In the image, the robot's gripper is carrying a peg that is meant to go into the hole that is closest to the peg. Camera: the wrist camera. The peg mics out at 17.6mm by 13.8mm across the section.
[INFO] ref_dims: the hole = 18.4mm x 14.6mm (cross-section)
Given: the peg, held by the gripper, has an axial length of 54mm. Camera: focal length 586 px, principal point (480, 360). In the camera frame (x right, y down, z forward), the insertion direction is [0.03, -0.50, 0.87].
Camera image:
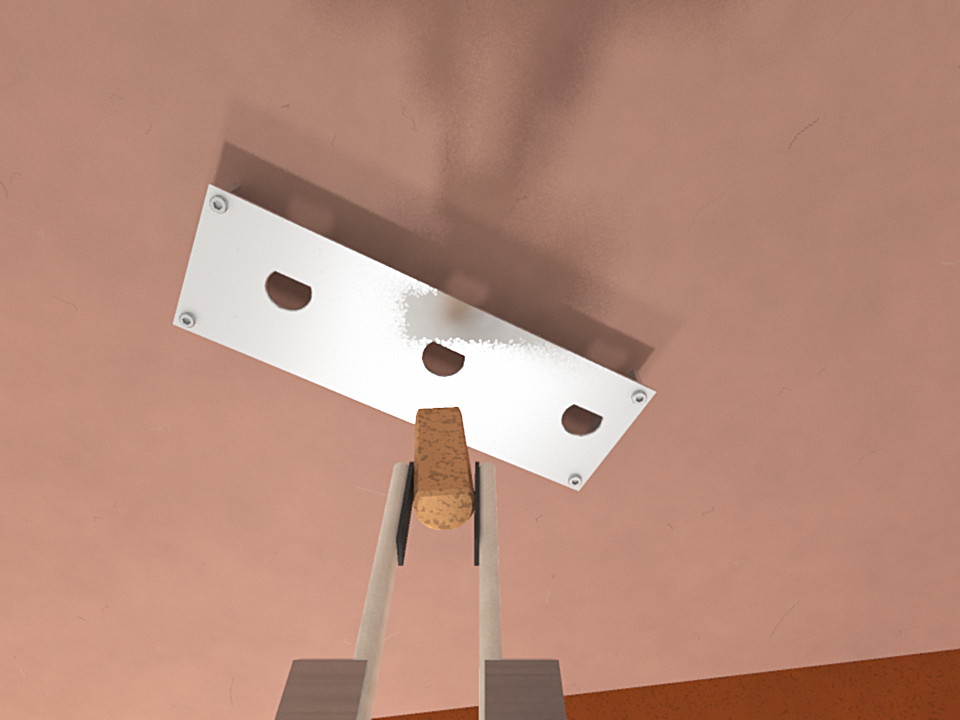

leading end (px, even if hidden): (438, 417)
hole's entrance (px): (443, 358)
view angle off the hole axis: 30 degrees

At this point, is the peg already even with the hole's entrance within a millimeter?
no
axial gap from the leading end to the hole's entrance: 42 mm
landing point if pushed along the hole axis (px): (447, 360)
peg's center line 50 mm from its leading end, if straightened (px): (423, 517)

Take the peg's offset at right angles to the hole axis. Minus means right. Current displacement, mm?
-2 mm

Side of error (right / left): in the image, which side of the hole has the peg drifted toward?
Right

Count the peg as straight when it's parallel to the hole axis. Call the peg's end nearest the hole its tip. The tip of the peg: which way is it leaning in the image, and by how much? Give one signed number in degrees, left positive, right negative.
6°

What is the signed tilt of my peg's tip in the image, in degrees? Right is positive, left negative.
-6°

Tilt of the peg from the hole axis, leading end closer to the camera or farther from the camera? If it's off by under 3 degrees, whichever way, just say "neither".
farther

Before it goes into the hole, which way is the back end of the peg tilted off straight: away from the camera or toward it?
The back end is tilted 9° toward the camera.

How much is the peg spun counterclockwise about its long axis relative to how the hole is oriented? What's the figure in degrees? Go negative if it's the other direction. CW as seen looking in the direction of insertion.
27

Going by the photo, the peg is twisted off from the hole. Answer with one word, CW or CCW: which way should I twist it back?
CW
